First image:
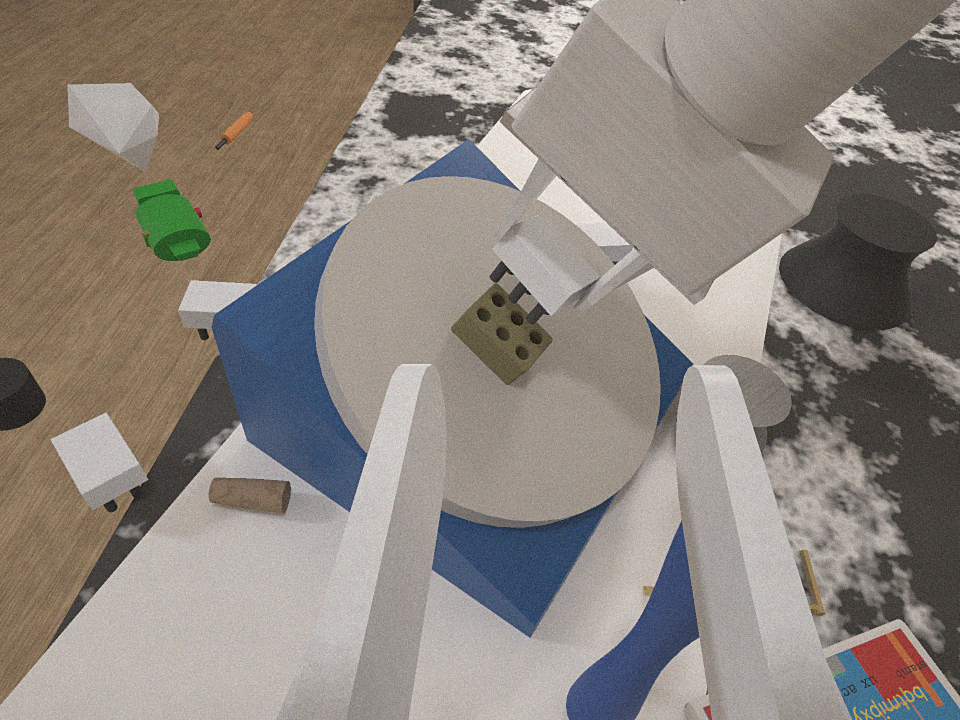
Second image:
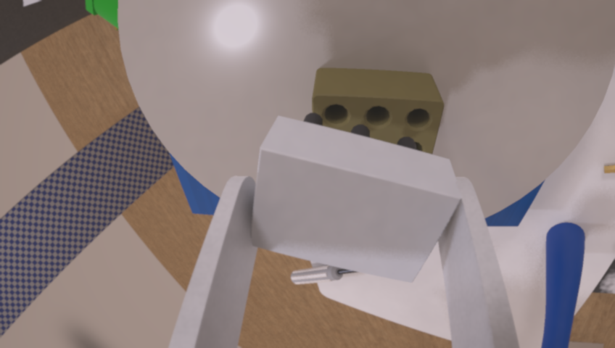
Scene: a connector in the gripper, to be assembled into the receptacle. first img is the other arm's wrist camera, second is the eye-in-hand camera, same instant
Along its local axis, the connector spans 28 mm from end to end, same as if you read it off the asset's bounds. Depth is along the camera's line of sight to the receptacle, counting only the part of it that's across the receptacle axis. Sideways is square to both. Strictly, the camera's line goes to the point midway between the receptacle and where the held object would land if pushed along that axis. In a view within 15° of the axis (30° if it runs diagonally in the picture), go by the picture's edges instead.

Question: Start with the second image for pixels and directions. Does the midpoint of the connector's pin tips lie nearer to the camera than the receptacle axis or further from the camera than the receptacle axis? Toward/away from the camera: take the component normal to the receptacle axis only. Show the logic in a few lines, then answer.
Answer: The second image: leading end at [354, 153], receptacle at [376, 134]
The first image: leading end at [520, 294], receptacle at [510, 325]
Let g be the gap along the axis, d the offset away from the second image's camera, and s the offset to the right in the second image
s ≈ -6.3 mm
In the second image it looks 4.3 mm out along the axis: 0.6 g + 0.8 d + 0.04 s = 4.3
In the first image it looks 12.2 mm out along the axis: 0.65 g - 0.75 d + 0.13 s = 12.2
Solving: g = 14.3 mm, d = -5.0 mm
=> Nearer
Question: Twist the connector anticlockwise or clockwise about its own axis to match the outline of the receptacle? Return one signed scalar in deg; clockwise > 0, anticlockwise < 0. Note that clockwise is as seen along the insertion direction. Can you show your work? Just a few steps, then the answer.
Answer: Across its leading end, its midline runs from [302, 140] to [404, 165]
Matched to the receptacle, that would run from [302, 148] to [406, 157]
So it's rolled about 11° clockwise
=> -11
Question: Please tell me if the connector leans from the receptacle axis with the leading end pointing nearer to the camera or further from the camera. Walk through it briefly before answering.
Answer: Leading end at [354, 153]
20 mm back along its center line: [349, 200]
If it were straight, that would be at [355, 212]
The difference has a component of 11.2 px nearer to the camera
At about 3.1 px/mm, that's 11.2 / 3.1 = 3.6 mm
Its back end leans asin(3.6 / 20) = 10° that way, so its leading end points further from the camera
=> Further
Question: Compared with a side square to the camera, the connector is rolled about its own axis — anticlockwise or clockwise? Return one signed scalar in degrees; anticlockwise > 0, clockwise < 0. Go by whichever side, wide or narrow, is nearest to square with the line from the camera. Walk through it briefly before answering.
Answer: Across its leading end, its midline runs from [302, 140] to [404, 165]
Square to the camera, that would run from [302, 148] to [406, 158]
So it's rolled about 10° clockwise
=> -10
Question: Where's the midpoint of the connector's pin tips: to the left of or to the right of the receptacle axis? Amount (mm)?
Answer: Left, 6.3 mm
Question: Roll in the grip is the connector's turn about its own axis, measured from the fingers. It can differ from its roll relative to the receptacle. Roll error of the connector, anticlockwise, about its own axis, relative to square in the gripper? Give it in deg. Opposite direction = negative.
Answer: -14
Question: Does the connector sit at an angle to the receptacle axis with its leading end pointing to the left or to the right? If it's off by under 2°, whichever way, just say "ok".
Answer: Right
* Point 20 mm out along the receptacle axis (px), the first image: [533, 304]
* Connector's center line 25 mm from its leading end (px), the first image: [551, 257]
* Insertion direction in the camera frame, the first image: [-0.43, 0.40, 0.81]
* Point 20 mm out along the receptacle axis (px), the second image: [380, 181]
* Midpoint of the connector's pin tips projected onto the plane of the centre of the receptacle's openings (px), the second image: [353, 121]
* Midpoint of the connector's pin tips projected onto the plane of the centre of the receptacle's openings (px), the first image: [505, 309]
